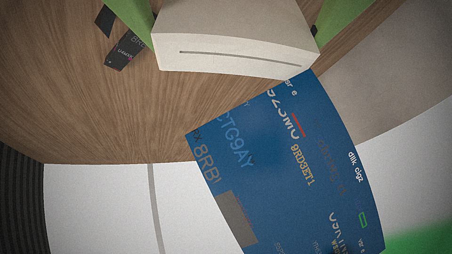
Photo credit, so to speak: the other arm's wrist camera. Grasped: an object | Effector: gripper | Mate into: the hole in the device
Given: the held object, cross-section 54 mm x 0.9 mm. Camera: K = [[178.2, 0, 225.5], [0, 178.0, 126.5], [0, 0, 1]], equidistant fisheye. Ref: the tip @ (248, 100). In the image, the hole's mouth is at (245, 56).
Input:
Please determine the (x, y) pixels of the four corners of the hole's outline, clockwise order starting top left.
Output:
(181, 50), (300, 65), (299, 66), (181, 53)
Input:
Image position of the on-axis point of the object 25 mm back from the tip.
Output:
(282, 163)
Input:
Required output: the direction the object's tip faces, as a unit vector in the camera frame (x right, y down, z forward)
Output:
[-0.44, -0.87, 0.21]
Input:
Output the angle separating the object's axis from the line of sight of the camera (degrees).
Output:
74
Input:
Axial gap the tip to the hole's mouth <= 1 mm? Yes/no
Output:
no
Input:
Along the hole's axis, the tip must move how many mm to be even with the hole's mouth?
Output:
21 mm
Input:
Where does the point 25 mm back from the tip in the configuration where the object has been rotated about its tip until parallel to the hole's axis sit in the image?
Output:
(252, 171)
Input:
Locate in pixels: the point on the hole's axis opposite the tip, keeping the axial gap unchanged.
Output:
(249, 100)
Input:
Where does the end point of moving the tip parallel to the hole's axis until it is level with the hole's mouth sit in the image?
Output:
(245, 56)
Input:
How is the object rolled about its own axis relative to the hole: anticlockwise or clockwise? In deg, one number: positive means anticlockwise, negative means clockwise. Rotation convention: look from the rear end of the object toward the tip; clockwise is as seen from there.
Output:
23
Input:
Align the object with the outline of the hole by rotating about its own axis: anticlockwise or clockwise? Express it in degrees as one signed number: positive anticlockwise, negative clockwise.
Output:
-23
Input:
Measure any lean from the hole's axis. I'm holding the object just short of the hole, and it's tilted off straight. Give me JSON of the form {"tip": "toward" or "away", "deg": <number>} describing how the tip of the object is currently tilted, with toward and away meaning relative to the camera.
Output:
{"tip": "toward", "deg": 10}
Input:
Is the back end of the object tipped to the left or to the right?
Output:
right
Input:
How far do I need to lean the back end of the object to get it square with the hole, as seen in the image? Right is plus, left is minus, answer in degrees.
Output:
-24°
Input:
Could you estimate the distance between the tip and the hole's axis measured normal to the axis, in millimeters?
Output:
0
